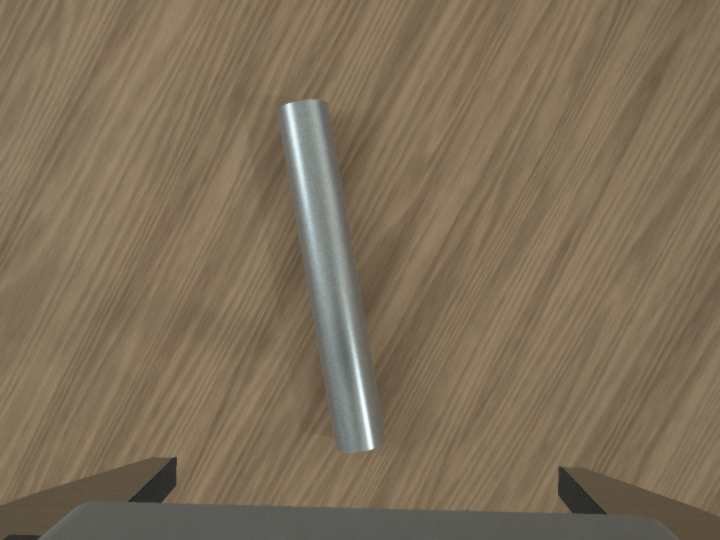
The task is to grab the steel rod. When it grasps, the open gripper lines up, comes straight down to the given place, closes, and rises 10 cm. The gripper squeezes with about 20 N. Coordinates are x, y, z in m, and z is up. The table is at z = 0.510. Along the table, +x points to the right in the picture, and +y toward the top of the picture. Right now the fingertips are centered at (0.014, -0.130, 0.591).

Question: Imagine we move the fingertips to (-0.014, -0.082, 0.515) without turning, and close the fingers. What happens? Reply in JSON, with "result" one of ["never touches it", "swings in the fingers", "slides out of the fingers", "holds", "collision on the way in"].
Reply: {"result": "holds"}

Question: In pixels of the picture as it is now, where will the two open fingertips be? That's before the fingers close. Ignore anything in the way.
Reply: (168, 278) and (423, 283)

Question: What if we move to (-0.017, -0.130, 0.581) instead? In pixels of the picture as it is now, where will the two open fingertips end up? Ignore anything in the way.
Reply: (78, 458) and (436, 466)

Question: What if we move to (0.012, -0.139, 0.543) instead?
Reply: (217, 444) and (507, 451)

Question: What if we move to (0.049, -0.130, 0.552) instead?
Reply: (318, 428) and (625, 436)

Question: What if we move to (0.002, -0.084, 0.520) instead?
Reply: (203, 283) and (466, 288)

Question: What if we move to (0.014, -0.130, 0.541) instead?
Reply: (223, 418) and (512, 425)

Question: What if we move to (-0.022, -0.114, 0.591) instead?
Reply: (40, 408) and (419, 416)
